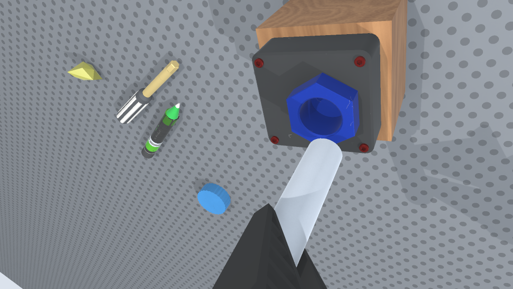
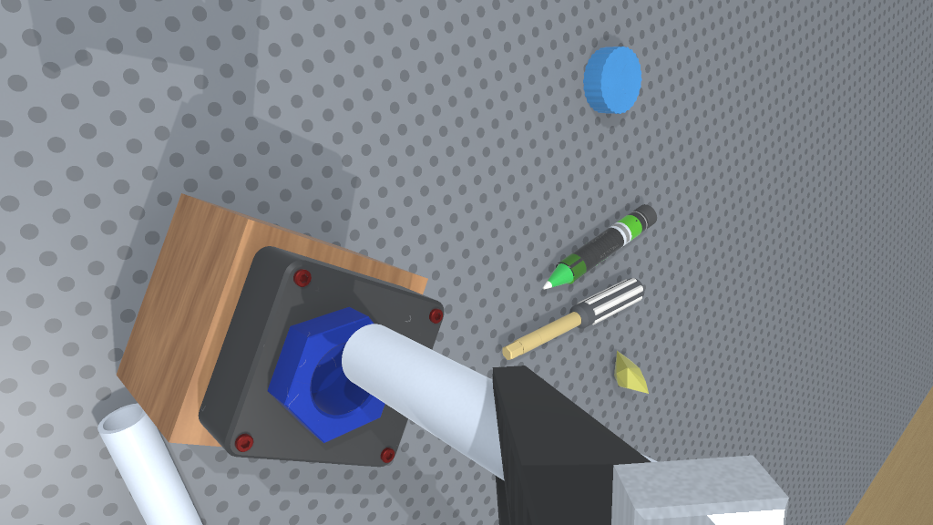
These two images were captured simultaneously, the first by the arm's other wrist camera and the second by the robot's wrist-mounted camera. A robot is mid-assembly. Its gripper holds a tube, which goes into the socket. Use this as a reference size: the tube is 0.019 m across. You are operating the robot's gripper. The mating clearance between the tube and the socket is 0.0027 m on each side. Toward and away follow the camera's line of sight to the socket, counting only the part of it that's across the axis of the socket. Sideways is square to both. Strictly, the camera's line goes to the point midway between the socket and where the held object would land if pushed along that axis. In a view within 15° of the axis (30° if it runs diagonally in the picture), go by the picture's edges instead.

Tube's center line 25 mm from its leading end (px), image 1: (310, 182)
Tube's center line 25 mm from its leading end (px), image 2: (418, 382)
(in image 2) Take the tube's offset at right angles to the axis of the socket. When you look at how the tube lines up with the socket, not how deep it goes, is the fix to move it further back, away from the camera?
Yes
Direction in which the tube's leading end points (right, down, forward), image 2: [-0.64, -0.20, 0.74]
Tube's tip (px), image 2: (369, 354)
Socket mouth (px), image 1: (319, 117)
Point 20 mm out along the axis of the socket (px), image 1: (308, 138)
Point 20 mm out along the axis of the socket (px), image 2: (380, 402)
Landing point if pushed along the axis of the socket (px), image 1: (332, 137)
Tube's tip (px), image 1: (324, 152)
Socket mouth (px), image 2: (346, 380)
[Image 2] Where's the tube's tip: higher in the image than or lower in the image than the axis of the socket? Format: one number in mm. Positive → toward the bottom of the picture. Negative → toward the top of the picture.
-10.2
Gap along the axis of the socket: 15.1 mm
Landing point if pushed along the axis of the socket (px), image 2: (344, 340)
